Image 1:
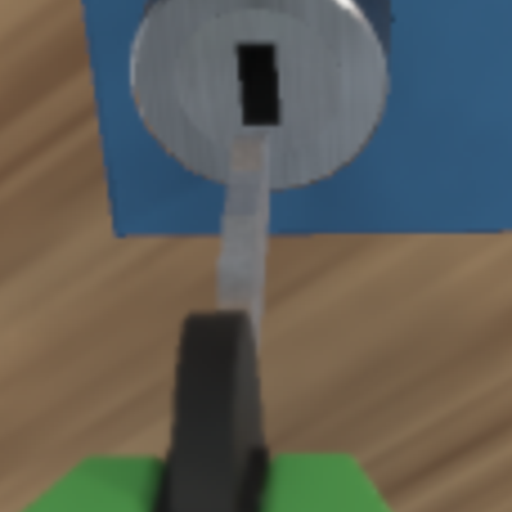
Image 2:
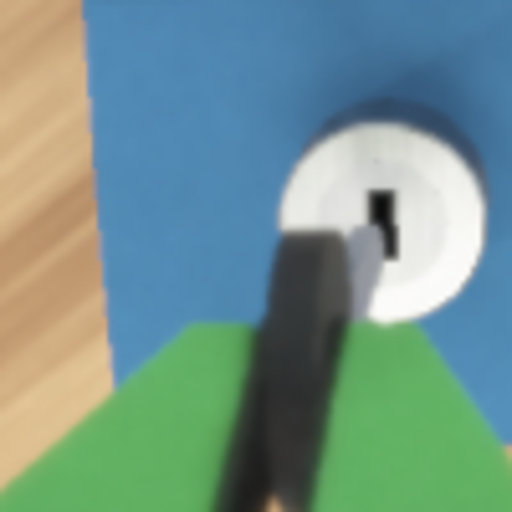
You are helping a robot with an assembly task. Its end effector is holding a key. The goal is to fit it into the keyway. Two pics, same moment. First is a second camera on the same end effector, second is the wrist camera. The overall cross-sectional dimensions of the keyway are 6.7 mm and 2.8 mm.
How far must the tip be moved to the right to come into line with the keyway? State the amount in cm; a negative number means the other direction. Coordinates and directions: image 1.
-0.03

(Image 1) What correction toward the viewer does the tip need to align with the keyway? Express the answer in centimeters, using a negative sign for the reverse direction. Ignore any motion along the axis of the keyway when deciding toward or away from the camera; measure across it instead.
-0.01

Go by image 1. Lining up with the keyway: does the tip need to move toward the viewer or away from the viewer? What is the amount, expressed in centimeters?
0.01 cm away

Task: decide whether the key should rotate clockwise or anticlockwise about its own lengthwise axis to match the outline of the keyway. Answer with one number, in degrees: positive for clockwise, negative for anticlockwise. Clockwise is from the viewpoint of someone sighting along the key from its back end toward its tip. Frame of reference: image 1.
0

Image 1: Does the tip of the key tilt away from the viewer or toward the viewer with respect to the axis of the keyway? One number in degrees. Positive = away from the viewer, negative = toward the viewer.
-4

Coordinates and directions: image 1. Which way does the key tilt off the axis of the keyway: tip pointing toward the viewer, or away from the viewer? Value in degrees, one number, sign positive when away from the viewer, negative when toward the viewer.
-4

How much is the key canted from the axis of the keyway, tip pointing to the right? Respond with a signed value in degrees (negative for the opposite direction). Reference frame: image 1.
-3

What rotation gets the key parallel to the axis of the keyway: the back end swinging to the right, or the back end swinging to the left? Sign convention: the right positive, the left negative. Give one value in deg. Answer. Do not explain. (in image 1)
-3
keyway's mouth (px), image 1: (259, 83)
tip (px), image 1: (252, 144)
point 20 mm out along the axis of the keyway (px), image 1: (233, 233)
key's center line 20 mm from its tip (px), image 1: (236, 330)
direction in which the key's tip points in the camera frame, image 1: [-0.04, -0.63, 0.77]
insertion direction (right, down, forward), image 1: [0.00, -0.58, 0.82]
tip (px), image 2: (371, 253)
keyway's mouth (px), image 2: (382, 224)
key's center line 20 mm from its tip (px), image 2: (340, 317)
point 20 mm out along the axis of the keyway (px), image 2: (363, 296)
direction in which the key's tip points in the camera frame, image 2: [0.03, -0.20, 0.98]
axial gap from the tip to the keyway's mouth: 0.87 cm
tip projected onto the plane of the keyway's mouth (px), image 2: (379, 224)
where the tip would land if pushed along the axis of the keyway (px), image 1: (262, 83)
